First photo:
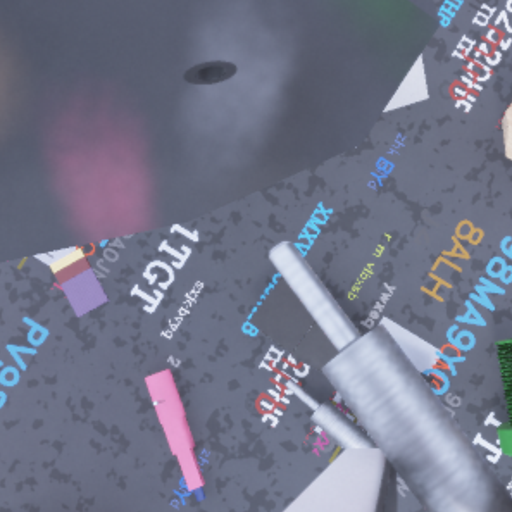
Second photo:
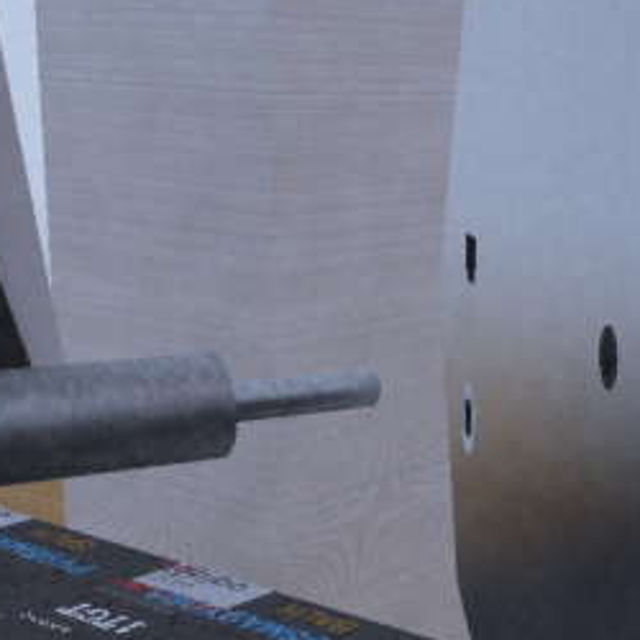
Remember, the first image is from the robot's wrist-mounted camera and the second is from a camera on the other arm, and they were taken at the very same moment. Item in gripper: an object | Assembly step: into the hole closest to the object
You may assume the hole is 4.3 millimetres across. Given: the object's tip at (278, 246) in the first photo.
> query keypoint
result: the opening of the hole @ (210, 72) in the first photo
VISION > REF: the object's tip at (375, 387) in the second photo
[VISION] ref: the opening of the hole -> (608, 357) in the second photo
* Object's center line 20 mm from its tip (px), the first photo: (360, 357)
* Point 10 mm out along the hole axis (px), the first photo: (230, 138)
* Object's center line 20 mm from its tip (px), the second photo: (197, 407)
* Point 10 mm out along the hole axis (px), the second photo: (521, 358)
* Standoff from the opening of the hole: 26.5 mm
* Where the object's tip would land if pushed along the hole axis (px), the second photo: (610, 383)
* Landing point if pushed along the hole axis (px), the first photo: (227, 76)

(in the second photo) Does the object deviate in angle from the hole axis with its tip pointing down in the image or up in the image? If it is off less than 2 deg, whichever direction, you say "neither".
Up

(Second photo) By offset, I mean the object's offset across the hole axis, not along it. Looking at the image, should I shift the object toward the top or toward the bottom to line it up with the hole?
Shift it toward the top of the image.

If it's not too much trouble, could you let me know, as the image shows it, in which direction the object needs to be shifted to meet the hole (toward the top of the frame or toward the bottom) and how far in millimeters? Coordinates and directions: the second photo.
Toward the top of the frame, 2.9 mm

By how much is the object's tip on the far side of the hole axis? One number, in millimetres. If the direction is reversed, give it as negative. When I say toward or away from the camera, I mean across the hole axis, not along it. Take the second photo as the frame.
-0.9

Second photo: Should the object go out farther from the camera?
Yes

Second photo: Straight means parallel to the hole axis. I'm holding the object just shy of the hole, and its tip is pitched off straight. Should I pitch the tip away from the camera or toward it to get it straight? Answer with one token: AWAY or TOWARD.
TOWARD

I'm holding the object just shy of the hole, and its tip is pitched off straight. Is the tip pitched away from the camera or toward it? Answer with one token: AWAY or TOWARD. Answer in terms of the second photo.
AWAY

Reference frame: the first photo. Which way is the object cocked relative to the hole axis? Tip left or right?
Left
